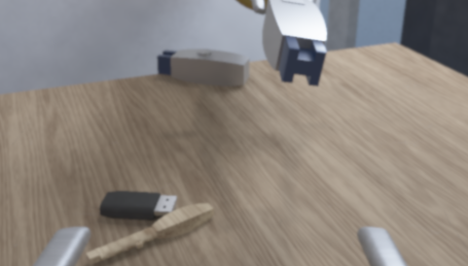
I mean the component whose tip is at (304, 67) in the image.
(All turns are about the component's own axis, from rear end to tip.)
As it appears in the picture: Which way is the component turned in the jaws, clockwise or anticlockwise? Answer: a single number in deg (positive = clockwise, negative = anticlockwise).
-8.1

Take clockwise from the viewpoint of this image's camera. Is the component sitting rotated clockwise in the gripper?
No

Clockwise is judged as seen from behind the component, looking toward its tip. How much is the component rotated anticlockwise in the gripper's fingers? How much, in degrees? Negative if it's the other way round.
-8.1

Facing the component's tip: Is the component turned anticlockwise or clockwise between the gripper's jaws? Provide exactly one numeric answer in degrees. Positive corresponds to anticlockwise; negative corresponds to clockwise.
8.1
